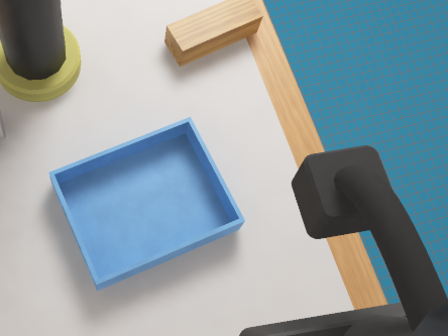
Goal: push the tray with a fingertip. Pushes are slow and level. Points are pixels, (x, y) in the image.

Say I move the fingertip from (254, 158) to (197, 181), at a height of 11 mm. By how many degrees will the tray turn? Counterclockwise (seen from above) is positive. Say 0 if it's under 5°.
0
